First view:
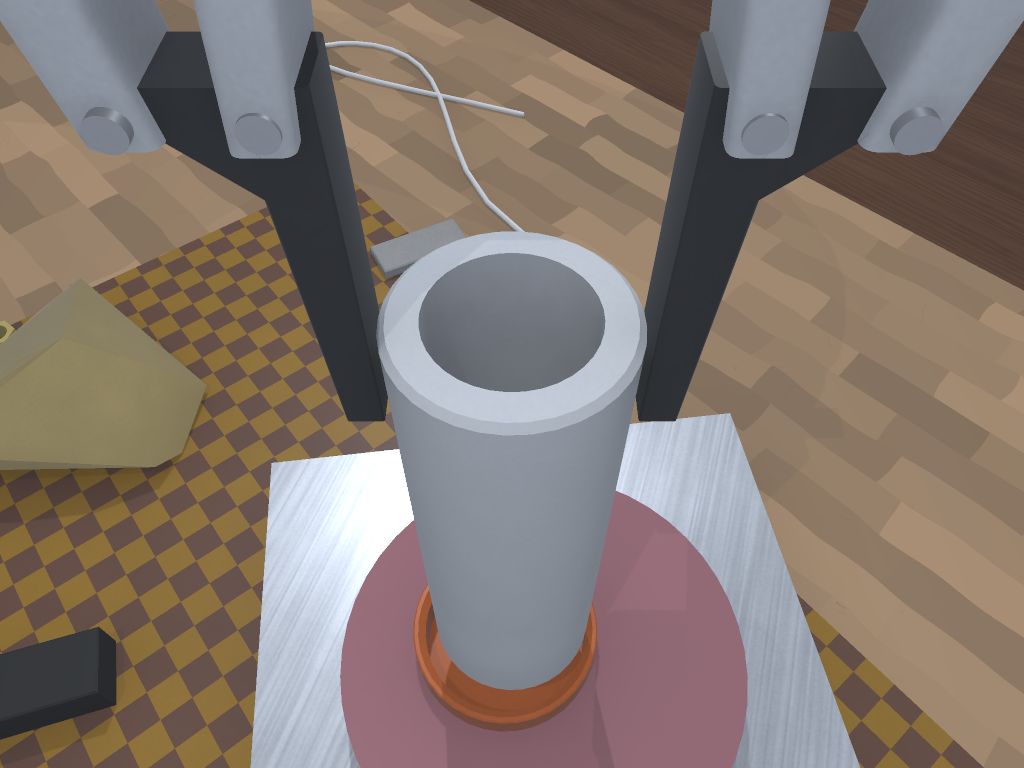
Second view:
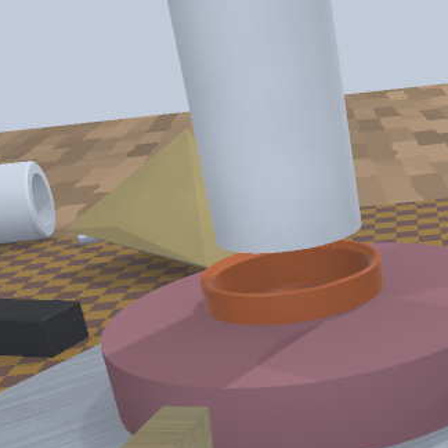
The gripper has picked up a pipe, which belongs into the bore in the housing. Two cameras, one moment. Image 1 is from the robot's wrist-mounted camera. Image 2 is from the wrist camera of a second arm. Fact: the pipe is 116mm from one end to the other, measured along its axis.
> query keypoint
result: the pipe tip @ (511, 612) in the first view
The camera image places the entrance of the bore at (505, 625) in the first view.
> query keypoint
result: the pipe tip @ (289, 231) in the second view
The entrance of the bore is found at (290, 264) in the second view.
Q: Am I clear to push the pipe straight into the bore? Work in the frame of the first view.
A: Not yet. Shift the pipe 1.8 mm left. Then slide it straight in.

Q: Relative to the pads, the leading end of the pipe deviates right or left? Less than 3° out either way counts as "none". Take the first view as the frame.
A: none
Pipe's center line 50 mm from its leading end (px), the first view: (511, 525)
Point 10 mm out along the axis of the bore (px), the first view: (505, 611)
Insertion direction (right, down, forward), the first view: [0.00, 0.61, 0.79]
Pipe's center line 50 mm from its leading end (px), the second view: (257, 39)
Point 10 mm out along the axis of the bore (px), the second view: (284, 230)
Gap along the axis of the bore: 9.6 mm
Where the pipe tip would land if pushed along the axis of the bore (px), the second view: (295, 265)
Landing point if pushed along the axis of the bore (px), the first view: (511, 625)

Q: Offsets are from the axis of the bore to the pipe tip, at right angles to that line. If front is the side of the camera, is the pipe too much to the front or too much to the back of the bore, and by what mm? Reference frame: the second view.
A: Too much to the front, 1.3 mm.

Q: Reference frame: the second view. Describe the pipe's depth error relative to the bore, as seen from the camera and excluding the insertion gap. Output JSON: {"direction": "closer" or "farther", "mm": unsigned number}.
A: {"direction": "closer", "mm": 1.3}
